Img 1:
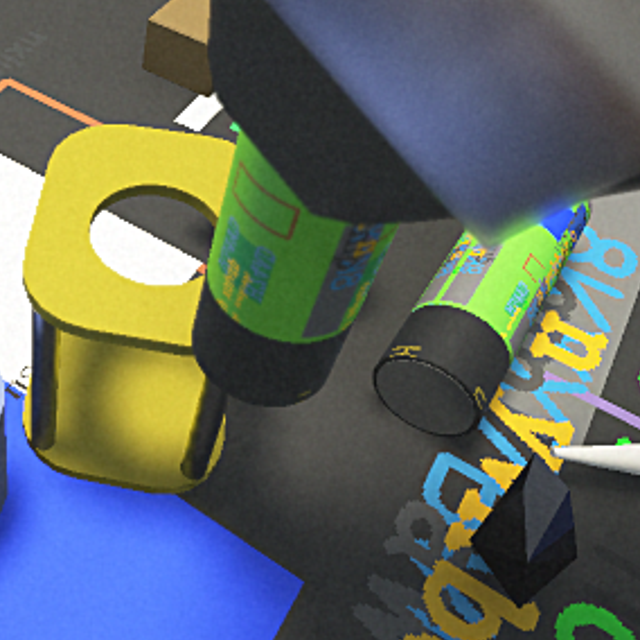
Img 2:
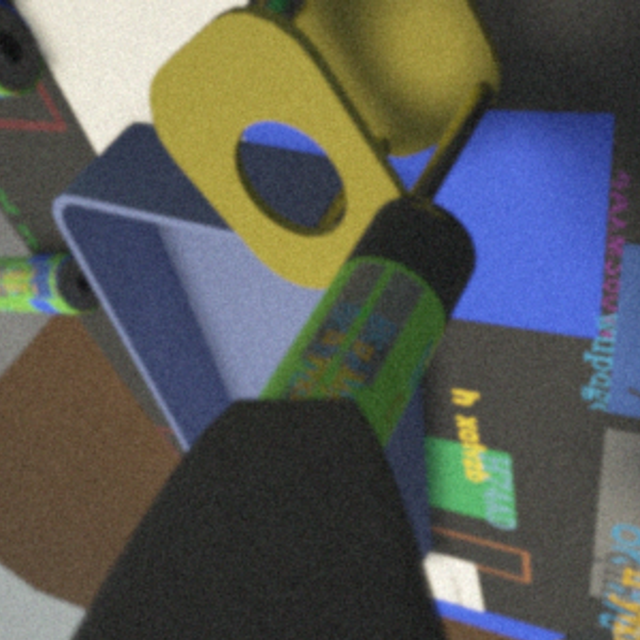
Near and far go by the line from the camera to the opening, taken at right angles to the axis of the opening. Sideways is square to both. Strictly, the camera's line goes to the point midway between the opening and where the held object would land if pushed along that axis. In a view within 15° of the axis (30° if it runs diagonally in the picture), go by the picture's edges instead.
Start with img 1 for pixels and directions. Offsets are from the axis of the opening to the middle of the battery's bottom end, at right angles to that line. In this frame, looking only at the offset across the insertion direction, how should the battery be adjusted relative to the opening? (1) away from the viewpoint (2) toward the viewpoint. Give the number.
1
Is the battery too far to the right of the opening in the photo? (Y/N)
Y
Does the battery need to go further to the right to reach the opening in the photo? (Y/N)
N
